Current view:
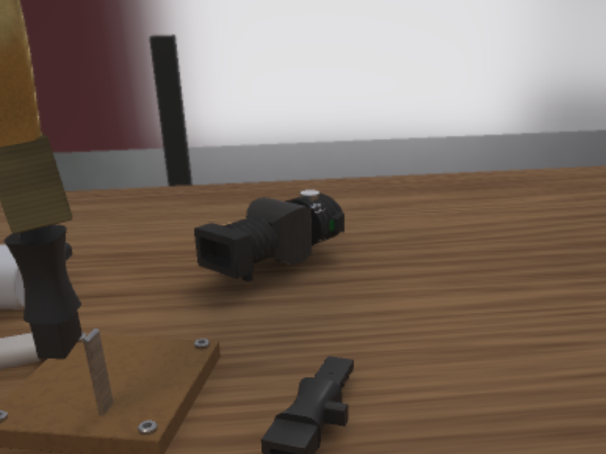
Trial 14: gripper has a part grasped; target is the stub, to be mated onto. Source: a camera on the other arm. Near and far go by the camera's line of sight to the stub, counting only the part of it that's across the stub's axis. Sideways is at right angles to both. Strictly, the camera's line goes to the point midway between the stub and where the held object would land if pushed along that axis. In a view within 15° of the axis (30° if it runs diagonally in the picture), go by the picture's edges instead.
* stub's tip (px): (90, 334)
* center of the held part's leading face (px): (61, 346)
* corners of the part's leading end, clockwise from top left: (56, 334), (83, 334), (65, 359), (37, 359)
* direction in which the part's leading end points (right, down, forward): [-0.01, 0.87, 0.50]
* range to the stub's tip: 22.5 cm
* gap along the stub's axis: 3.0 mm
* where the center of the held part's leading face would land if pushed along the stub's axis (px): (63, 355)
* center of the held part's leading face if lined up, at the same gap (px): (89, 325)

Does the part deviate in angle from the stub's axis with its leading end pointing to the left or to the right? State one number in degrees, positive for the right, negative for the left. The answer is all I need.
-1

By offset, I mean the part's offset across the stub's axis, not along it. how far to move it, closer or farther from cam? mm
farther, 11.3 mm

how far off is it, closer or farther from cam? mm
closer, 11.3 mm

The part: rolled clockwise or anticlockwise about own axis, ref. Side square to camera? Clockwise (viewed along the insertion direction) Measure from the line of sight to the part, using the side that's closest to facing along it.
clockwise

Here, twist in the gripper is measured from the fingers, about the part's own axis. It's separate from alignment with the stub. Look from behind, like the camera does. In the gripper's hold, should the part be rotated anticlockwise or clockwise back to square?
It should be rotated anticlockwise by 29 degrees.

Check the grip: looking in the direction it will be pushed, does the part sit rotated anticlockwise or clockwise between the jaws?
It sits rotated clockwise between the jaws.

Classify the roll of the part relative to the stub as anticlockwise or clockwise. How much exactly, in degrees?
7° anticlockwise

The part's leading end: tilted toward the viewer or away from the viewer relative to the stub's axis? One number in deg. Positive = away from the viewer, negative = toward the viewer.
2
